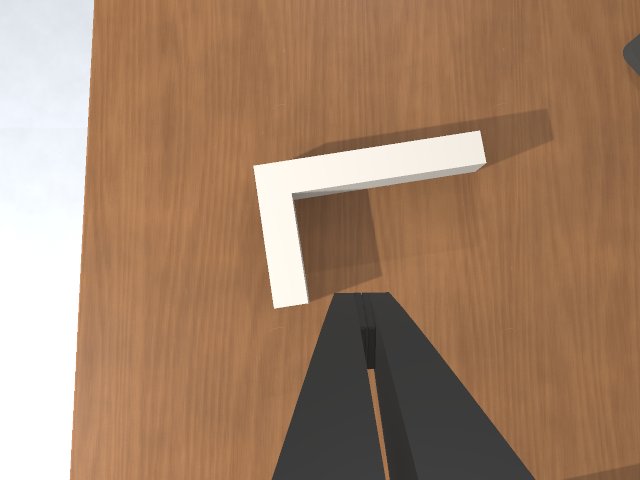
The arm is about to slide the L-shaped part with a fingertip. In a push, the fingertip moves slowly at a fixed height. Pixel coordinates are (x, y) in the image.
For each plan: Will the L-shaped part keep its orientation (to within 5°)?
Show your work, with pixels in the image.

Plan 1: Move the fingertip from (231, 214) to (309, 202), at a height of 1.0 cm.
Center of mass: (341, 195)
Looking along the push, its line passes 0.1 cm right of the center of mass.
That leaves almost no lever to turn it.
Answer: Yes.
